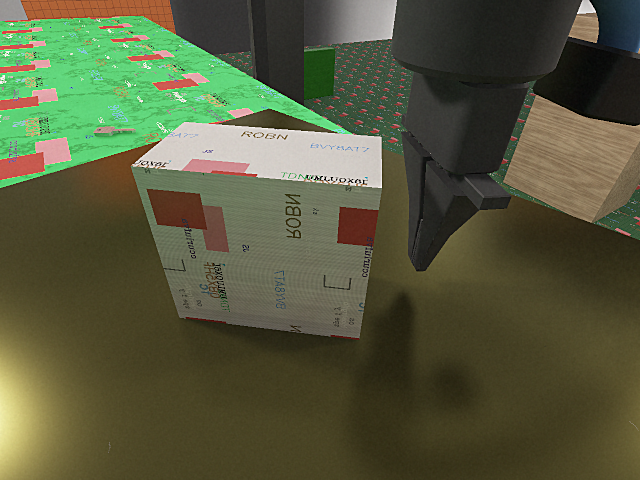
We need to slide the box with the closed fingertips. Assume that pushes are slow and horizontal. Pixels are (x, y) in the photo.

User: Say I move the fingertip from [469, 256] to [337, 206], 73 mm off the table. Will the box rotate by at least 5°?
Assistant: No
